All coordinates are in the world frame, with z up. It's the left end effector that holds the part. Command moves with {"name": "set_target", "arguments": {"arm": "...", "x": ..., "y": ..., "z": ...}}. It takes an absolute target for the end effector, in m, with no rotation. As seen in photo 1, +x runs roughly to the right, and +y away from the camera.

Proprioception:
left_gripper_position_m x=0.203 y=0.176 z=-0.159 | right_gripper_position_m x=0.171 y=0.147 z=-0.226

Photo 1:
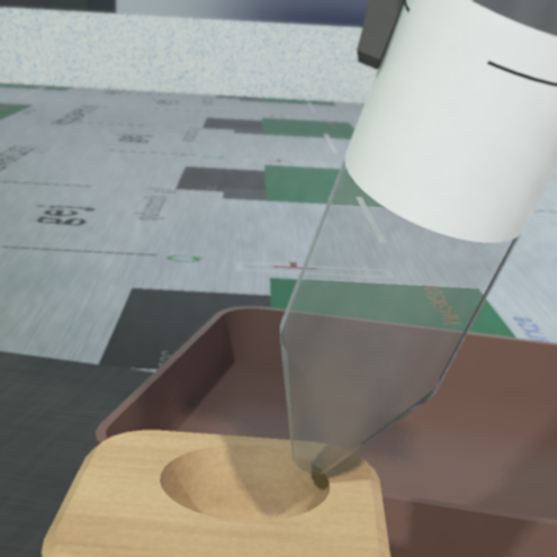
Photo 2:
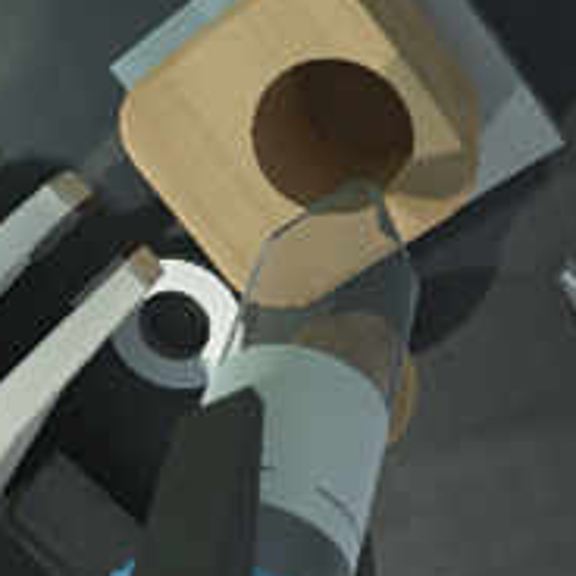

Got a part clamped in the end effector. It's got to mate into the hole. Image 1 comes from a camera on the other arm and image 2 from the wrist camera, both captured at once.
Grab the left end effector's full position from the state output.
x=0.203 y=0.176 z=-0.159
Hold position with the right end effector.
{"name": "set_target", "arguments": {"arm": "right", "x": 0.171, "y": 0.147, "z": -0.226}}
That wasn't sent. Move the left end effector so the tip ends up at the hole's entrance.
{"name": "set_target", "arguments": {"arm": "left", "x": 0.194, "y": 0.176, "z": -0.163}}
